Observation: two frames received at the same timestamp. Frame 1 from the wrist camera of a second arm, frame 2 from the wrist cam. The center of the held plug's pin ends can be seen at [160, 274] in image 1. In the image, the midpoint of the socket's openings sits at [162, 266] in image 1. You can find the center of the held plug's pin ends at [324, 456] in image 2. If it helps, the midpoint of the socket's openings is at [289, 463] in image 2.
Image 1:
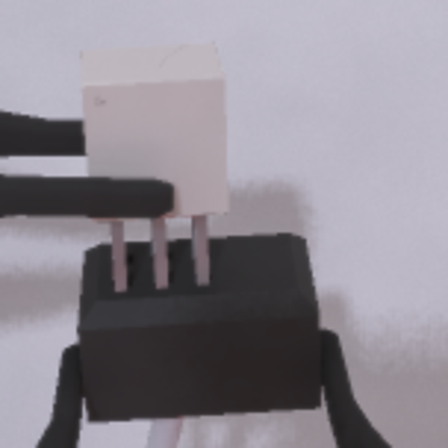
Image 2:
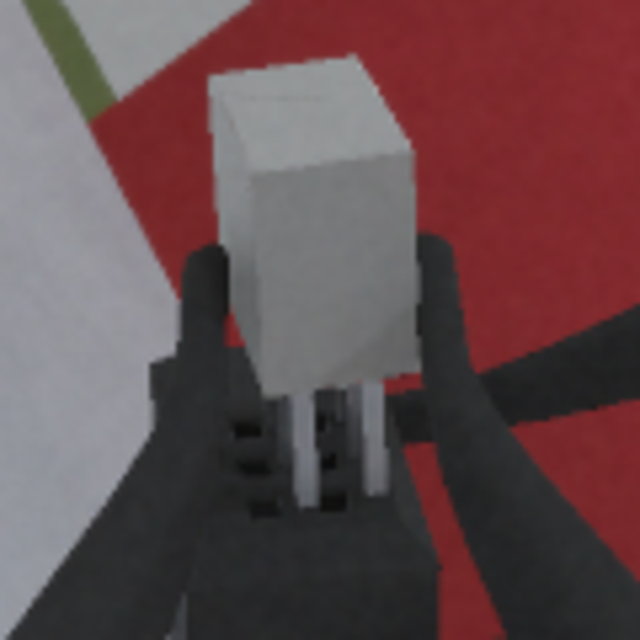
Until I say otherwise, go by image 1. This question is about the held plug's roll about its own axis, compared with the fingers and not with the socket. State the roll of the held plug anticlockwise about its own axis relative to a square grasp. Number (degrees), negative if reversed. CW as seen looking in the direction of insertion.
12
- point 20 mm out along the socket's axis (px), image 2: [290, 226]
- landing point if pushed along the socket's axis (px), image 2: [324, 462]
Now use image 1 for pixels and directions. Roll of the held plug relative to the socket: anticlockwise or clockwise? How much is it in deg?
anticlockwise, 4°
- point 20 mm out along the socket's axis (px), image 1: [152, 127]
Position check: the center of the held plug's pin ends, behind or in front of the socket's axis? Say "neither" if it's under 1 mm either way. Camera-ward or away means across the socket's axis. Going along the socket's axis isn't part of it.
in front
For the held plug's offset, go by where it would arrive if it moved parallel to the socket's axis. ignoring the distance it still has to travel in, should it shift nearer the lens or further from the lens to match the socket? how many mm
further from the lens, 3 mm
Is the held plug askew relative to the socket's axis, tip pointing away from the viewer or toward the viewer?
toward
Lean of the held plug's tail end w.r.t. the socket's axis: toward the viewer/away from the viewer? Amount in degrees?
away, 3°
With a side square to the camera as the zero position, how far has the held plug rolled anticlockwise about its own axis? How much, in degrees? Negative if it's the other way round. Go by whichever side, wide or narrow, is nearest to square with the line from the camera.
3
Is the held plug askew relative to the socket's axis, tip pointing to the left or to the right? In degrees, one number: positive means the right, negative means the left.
-1
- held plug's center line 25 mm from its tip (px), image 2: [309, 154]
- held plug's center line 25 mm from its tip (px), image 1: [152, 90]
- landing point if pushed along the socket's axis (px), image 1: [160, 277]
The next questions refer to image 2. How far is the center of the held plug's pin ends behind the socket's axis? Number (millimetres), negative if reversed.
0
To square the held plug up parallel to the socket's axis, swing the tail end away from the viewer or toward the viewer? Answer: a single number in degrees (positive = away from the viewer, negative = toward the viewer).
-1
